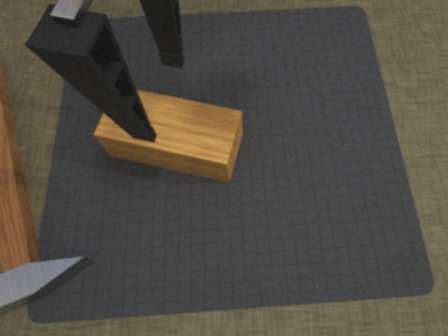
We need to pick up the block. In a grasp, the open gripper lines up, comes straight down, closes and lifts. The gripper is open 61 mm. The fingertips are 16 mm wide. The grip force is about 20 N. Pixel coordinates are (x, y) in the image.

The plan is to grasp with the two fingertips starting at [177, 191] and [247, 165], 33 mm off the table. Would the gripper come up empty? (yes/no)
yes
